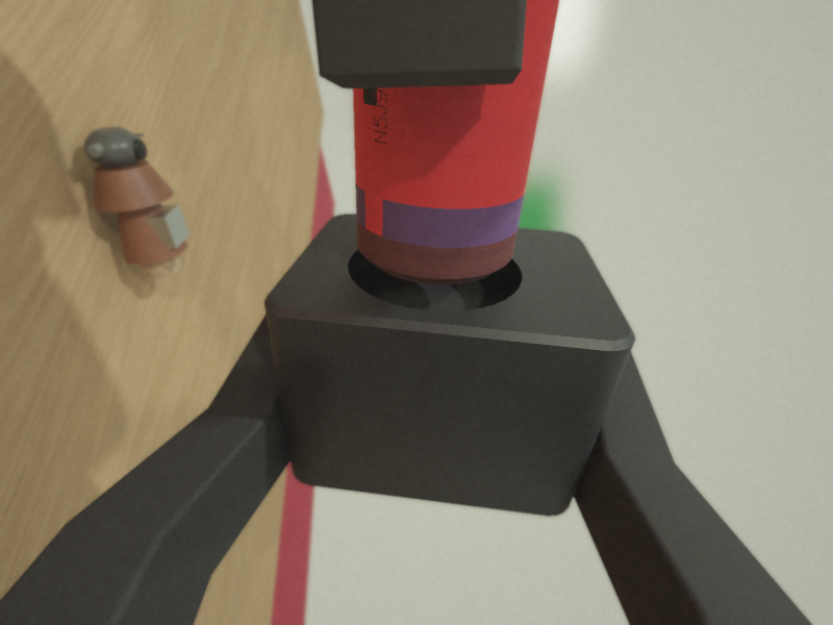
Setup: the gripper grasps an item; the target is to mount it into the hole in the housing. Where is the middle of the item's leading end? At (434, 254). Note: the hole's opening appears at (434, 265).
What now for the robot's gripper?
It's lined up and straight, so push it straight in.

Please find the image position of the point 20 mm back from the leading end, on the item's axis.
(443, 128)

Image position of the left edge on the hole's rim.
(349, 259)

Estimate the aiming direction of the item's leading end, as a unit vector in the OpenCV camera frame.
[-0.05, 0.85, 0.53]

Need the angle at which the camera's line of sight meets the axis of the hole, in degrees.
64°

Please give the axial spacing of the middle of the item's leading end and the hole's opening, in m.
0.0021 m

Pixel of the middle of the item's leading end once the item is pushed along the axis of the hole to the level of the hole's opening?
(433, 265)

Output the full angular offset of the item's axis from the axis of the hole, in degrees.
0°
